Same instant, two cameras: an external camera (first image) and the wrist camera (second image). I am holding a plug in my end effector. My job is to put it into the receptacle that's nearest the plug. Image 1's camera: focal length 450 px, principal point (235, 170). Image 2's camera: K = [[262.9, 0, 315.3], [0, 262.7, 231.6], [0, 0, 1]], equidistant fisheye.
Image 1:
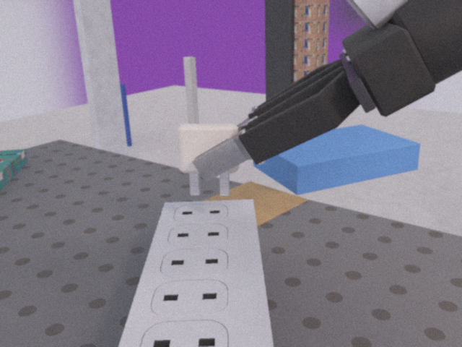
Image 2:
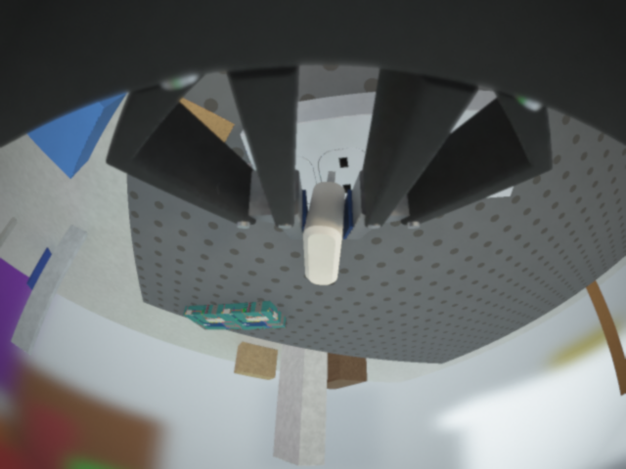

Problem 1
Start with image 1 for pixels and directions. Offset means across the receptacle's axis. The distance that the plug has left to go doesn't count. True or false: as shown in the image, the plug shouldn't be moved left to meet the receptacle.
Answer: False
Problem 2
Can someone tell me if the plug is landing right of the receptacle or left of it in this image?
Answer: It's landing right of it.
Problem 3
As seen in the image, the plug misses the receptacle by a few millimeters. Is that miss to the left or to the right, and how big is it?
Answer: To the right, 10.4 mm
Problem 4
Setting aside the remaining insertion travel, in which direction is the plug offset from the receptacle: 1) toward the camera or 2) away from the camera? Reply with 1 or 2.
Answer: 2
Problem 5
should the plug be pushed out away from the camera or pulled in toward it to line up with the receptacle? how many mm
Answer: pulled in toward the camera, 7.9 mm
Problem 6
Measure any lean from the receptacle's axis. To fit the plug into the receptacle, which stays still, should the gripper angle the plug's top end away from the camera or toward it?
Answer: Angle the top end 5 degrees toward the camera.
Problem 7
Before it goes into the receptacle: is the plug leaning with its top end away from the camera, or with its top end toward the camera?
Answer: away
